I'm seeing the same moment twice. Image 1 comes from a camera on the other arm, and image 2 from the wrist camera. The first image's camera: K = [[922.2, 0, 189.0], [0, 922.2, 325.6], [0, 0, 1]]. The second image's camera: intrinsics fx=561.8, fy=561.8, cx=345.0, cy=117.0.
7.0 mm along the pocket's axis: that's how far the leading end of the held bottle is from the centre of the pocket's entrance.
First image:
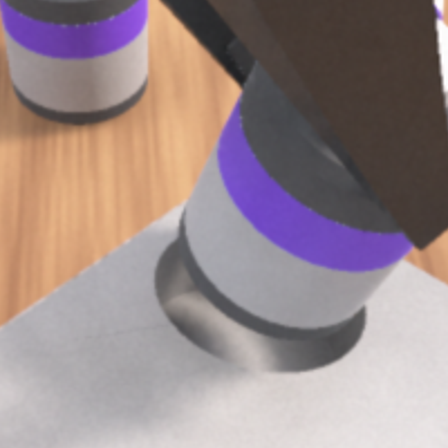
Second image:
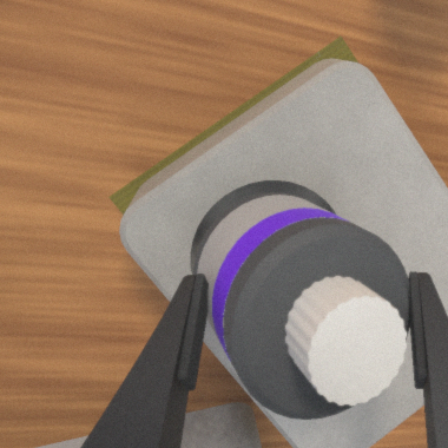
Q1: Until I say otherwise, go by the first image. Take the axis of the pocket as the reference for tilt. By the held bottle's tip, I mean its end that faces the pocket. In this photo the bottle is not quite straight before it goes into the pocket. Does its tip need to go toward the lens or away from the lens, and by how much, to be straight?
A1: Toward the lens, 8°
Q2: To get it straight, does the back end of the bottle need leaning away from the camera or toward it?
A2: Away from the camera
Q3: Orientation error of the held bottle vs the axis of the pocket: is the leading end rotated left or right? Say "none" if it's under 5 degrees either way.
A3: Left
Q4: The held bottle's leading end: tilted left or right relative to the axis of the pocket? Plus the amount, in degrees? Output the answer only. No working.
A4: 11 degrees left
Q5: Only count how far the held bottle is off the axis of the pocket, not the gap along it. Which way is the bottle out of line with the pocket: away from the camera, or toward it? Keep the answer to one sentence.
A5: It is out of line away from the camera.
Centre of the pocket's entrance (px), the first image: [261, 291]
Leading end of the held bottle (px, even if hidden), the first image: [269, 260]
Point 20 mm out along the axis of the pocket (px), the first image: [285, 213]
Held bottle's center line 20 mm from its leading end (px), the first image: [312, 195]
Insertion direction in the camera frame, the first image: [-0.17, 0.69, 0.70]
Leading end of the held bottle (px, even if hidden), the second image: [266, 263]
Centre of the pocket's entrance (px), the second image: [270, 255]
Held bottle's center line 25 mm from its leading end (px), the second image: [299, 294]
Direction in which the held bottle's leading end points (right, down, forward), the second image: [-0.42, -0.04, 0.91]
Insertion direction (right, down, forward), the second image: [-0.21, -0.13, 0.97]
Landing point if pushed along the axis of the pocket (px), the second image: [265, 254]
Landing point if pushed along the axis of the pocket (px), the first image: [261, 286]
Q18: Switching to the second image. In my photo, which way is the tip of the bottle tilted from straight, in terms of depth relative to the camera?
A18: Away from the camera
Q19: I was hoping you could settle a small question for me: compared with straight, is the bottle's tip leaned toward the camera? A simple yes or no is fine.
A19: No
